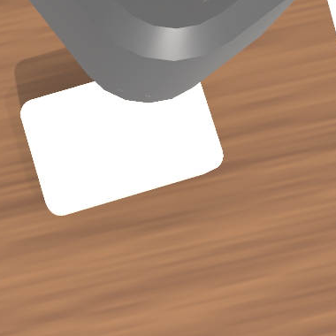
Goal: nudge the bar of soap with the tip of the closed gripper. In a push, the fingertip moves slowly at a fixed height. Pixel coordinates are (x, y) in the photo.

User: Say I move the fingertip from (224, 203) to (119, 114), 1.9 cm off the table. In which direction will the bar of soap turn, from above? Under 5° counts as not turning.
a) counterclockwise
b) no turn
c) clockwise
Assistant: a
